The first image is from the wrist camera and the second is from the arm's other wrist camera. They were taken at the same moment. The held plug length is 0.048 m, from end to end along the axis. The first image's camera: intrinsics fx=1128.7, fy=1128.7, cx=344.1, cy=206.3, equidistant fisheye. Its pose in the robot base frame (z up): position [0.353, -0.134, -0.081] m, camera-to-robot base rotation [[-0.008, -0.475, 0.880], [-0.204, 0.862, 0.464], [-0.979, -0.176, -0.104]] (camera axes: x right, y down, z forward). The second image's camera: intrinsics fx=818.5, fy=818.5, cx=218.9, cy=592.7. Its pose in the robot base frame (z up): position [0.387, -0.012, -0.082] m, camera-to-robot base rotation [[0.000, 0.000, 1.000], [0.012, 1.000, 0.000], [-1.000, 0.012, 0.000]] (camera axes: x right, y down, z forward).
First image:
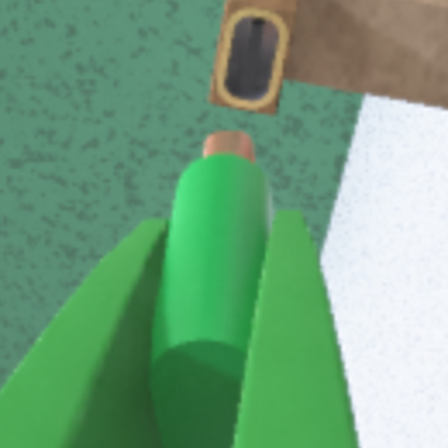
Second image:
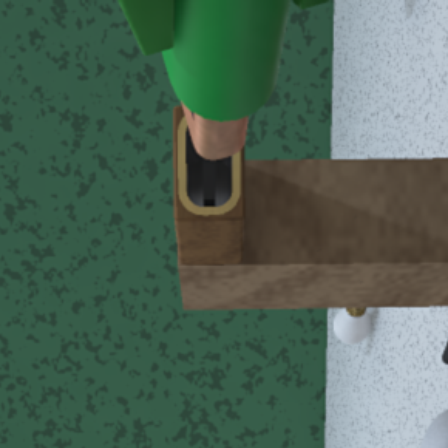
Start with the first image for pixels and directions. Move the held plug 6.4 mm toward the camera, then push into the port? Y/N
No. Swing the held plug's tail end 2° left, pivoting on its tip. Turn it 16° clockwise, as seen from its tail end. Then make that move, and guide it straight in.
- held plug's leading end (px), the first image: (232,174)
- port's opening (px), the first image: (251,59)
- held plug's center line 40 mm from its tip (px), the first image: (215,362)
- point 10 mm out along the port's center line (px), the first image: (246,85)
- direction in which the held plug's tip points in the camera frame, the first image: [-0.04, -0.48, 0.88]
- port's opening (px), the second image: (209,161)
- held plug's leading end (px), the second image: (209,106)
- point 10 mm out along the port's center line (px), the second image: (208,121)
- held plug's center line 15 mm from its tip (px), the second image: (213,13)
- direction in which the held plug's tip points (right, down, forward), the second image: [-0.04, 0.00, 1.00]
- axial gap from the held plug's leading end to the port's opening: 24.3 mm
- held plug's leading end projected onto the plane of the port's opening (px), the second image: (211,206)
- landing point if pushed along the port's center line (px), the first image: (245,99)
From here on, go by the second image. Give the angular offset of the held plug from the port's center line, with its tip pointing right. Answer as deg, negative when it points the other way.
-2
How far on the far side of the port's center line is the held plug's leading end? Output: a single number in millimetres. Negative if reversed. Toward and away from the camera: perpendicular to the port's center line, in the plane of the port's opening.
-6.4
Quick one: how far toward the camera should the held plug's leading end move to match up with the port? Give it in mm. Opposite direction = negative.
-6.4
